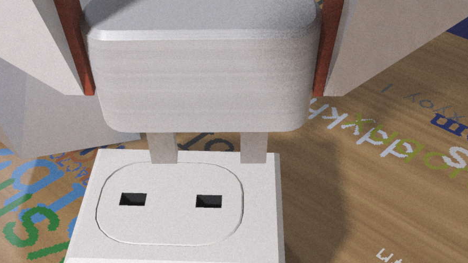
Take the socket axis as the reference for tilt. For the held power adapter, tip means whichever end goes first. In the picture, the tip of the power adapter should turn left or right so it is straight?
left
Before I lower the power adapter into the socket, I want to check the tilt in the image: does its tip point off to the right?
Yes
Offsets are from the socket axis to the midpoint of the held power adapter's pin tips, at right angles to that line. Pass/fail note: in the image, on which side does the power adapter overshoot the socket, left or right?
Right
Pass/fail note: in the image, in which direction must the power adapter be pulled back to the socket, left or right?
Left
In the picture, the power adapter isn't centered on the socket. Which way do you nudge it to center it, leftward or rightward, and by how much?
Leftward, 10.8 mm
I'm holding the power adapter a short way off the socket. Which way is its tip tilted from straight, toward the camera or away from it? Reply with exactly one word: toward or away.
away
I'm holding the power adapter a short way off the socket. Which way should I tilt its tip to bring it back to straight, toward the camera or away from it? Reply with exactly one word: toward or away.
toward
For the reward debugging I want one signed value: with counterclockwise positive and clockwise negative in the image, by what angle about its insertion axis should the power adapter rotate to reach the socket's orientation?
-2°
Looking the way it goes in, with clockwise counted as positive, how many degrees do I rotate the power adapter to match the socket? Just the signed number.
+2
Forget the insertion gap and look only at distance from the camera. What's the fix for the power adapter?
Move it away from the camera.
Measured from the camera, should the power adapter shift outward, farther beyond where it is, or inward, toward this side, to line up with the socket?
Outward
